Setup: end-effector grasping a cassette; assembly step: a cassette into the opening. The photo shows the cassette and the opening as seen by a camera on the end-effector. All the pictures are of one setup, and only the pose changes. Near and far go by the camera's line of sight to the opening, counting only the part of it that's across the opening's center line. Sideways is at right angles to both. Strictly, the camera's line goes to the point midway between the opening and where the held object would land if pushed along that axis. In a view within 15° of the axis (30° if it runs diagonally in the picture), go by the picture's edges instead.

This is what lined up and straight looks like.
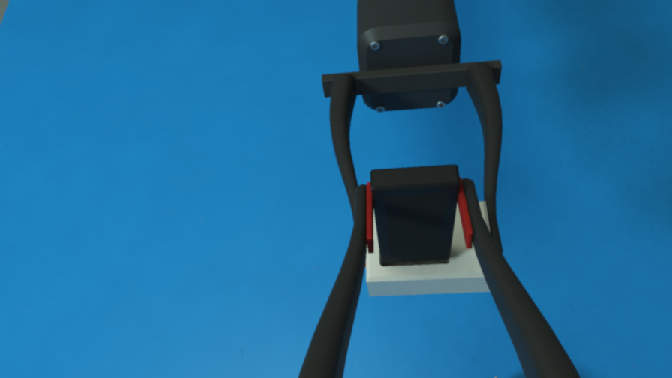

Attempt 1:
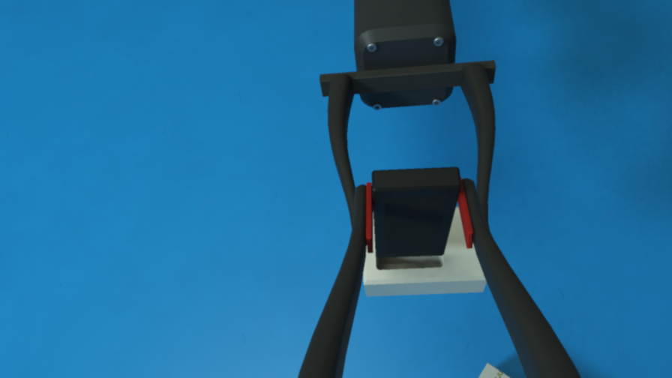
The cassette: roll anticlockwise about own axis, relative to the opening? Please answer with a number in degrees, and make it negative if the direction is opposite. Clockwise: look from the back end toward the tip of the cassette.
0
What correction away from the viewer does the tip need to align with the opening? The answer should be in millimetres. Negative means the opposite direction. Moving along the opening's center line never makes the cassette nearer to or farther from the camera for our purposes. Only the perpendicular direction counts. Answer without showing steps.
0
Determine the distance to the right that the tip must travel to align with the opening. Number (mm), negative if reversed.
0
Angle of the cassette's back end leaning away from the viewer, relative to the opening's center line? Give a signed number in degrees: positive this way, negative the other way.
0

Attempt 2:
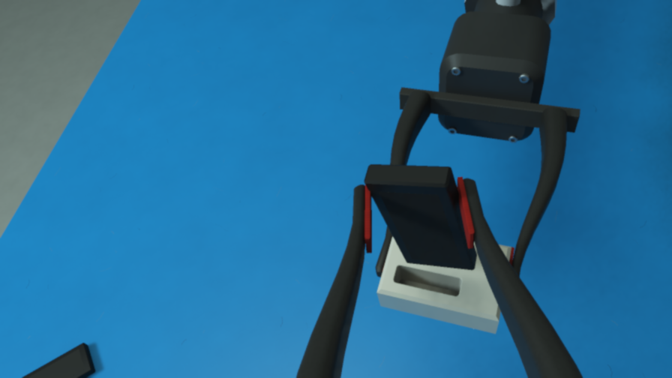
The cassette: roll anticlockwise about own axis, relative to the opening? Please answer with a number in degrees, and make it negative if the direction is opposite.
+2
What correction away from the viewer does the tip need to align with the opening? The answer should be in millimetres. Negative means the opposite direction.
-1
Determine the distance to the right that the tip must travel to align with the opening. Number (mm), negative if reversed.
-6
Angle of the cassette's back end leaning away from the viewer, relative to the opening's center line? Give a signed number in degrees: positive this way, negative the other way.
+3

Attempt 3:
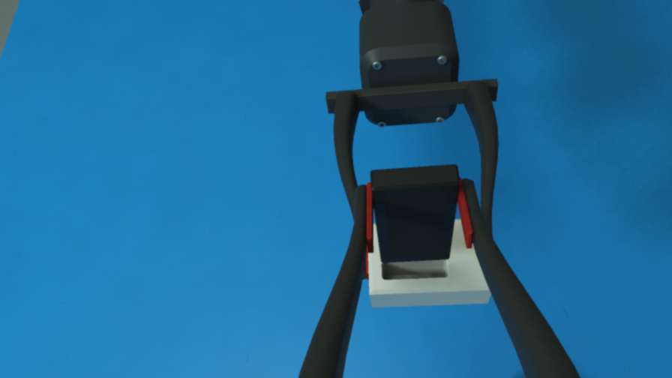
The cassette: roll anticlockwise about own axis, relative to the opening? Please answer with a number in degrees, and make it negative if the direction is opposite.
0
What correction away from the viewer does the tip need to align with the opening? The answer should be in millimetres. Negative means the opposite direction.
0
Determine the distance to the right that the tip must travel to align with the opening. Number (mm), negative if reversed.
0
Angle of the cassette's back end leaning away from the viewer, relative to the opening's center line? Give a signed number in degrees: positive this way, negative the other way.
0

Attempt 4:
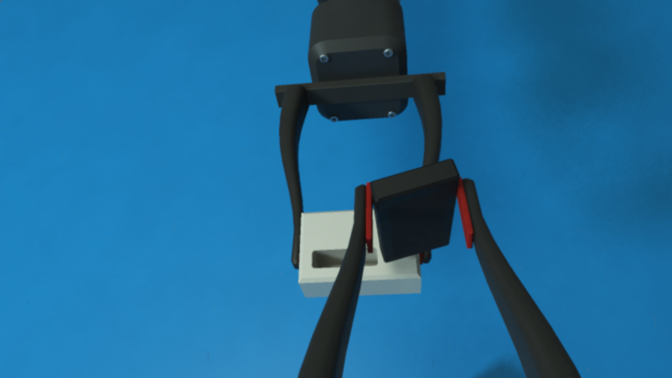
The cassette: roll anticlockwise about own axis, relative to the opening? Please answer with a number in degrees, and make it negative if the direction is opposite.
+14
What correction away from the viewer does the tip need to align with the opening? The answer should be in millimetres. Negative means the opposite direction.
+3
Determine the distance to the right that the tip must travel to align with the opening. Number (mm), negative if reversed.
-28
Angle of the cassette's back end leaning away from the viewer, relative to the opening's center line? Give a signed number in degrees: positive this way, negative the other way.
-5

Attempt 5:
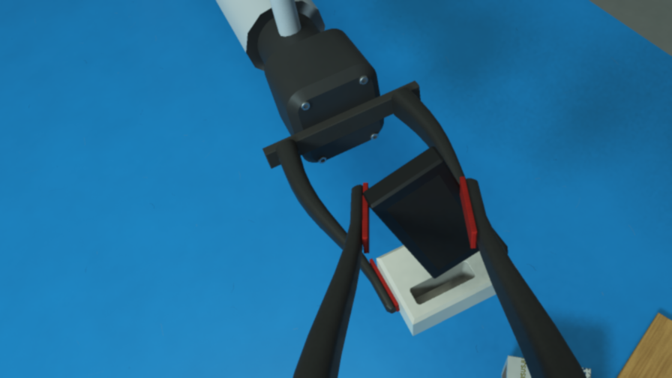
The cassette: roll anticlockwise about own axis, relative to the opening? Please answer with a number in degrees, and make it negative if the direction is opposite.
-2
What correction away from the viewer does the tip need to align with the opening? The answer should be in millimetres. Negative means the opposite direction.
-3
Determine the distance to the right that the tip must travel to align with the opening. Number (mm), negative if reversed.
-5

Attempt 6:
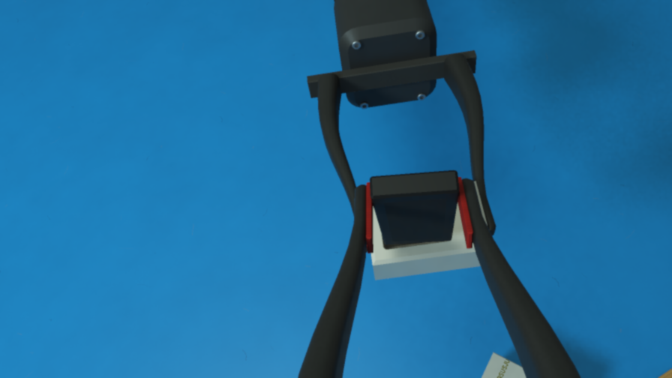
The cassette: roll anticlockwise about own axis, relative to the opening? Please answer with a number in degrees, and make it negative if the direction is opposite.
-5
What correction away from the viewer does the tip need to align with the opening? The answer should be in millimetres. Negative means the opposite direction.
+4
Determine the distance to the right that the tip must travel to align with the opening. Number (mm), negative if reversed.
-1
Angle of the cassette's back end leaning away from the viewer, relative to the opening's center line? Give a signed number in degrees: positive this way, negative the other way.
-10

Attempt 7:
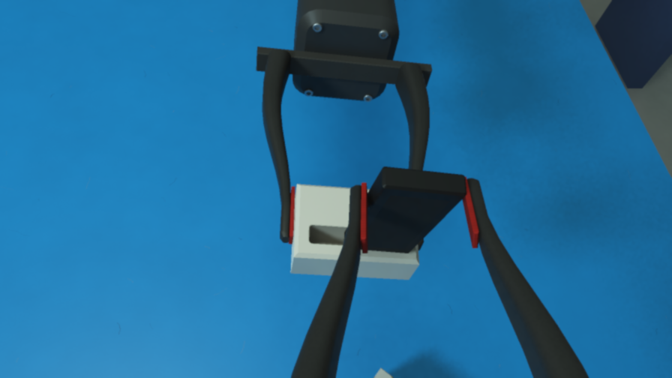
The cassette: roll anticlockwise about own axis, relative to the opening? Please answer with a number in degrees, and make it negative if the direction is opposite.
0
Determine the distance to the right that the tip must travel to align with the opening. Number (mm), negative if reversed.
-13
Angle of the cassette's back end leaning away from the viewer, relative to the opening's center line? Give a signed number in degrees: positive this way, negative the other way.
-4
